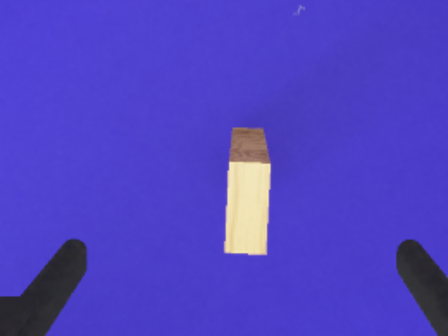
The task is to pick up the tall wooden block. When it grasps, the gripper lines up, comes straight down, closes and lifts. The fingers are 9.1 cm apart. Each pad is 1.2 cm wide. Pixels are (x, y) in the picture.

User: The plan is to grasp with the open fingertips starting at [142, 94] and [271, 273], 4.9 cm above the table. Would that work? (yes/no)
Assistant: no
